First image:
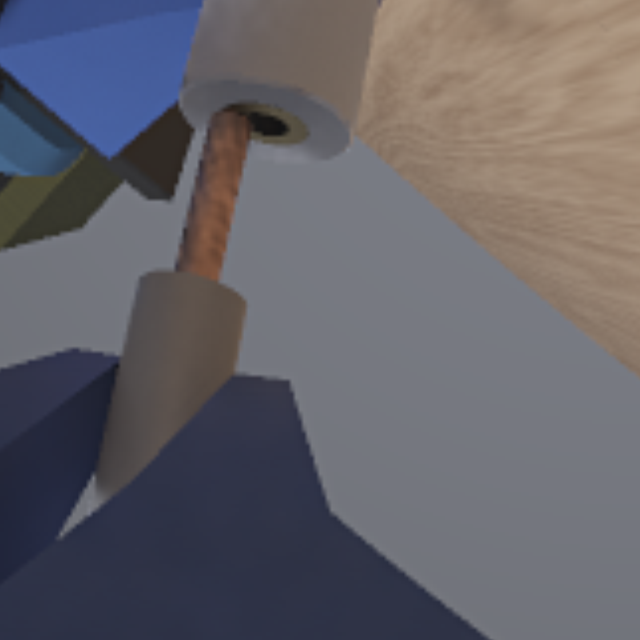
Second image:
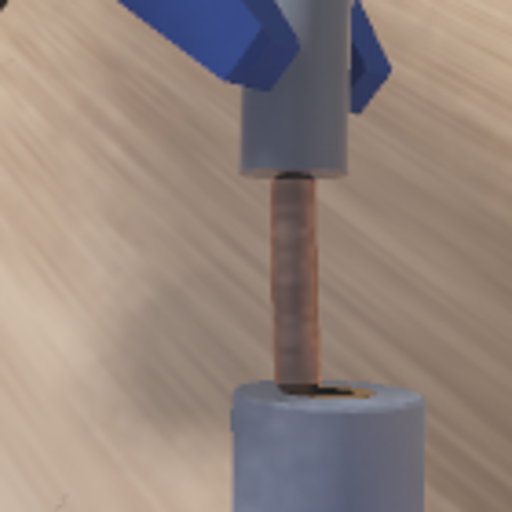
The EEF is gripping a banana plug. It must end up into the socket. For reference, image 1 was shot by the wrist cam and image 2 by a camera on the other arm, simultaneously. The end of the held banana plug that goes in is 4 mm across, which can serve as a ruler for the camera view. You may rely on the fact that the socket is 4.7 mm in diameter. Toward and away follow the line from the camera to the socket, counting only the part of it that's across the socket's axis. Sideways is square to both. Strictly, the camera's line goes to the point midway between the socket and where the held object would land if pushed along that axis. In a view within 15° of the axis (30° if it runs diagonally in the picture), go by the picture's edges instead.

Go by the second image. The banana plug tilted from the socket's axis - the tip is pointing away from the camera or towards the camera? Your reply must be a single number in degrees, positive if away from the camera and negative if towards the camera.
-3.8
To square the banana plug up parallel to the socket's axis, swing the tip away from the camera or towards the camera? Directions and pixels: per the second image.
Away
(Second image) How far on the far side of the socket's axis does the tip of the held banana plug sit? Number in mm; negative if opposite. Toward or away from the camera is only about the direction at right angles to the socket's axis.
-2
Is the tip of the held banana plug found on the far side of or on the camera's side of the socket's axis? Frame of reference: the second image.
Camera's side
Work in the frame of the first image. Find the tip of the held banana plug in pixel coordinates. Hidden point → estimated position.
(232, 117)
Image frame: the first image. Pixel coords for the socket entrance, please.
(264, 124)
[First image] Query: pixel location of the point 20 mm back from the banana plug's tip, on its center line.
(188, 317)
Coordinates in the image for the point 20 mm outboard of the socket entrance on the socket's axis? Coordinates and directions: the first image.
(224, 330)
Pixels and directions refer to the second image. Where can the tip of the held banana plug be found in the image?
(298, 390)
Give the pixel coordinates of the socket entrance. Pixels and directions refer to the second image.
(328, 392)
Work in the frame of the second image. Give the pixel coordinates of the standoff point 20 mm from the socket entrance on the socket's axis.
(338, 156)
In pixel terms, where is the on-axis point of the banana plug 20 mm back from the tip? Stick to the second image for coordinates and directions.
(293, 150)
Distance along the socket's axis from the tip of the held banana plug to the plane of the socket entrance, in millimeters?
0 mm
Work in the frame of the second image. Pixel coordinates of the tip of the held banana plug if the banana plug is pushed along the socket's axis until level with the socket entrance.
(298, 393)
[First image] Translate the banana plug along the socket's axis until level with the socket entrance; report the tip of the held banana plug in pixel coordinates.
(233, 114)
